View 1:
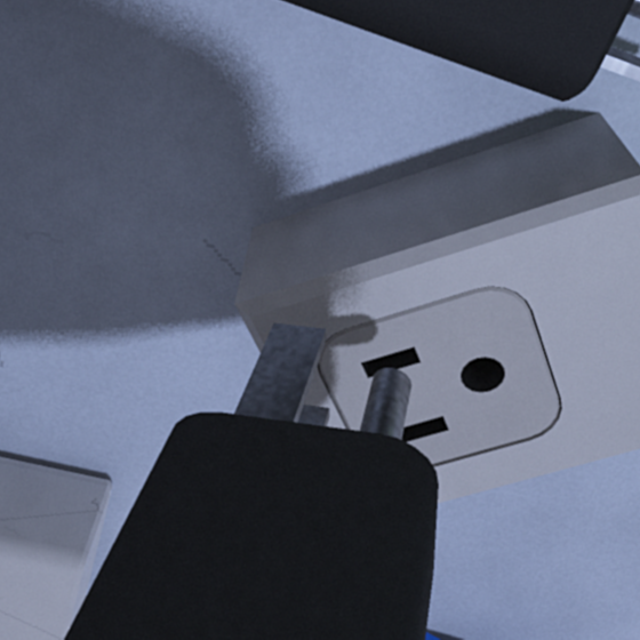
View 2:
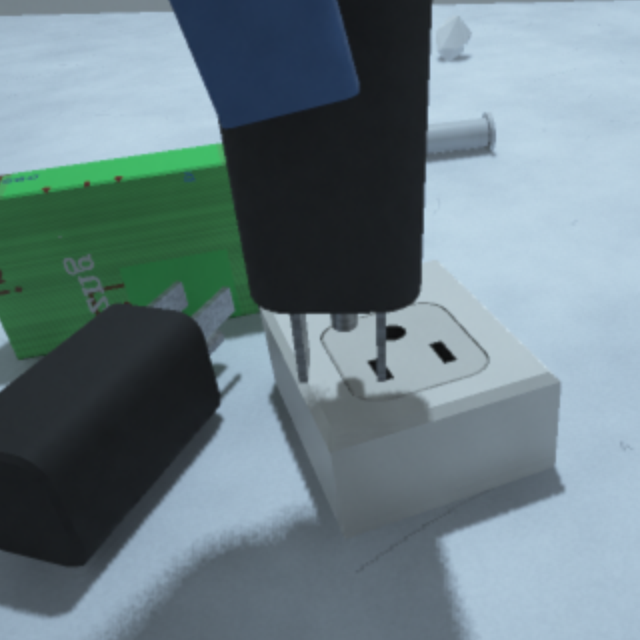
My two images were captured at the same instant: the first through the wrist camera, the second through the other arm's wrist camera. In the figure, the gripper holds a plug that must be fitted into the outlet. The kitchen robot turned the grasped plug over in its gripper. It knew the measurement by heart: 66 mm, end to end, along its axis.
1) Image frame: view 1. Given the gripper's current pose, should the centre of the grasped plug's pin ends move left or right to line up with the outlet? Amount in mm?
right, 12.3 mm
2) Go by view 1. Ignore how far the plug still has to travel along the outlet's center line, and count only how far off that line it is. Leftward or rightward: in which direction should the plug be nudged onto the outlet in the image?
Rightward
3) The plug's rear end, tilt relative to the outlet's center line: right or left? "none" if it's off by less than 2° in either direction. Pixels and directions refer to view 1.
left
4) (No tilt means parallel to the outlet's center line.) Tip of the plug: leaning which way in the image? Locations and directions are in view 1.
Right
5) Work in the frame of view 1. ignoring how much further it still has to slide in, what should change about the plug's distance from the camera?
make it farther
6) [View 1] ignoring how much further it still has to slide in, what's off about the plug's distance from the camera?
it's too close
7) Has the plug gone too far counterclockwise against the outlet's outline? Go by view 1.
No
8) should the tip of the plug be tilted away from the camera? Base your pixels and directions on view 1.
yes
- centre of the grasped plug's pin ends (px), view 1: (344, 374)
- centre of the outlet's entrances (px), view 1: (441, 386)
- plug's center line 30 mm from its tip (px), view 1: (275, 604)
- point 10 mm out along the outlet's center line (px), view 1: (449, 439)
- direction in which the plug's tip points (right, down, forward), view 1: [0.18, -0.51, 0.84]
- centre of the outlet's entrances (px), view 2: (402, 347)
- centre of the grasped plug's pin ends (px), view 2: (344, 348)
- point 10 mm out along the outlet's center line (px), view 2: (398, 302)
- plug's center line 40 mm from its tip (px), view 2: (329, 129)
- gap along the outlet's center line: 9.1 mm
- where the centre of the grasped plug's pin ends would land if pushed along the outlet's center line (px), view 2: (350, 391)
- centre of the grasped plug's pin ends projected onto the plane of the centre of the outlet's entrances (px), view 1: (345, 329)
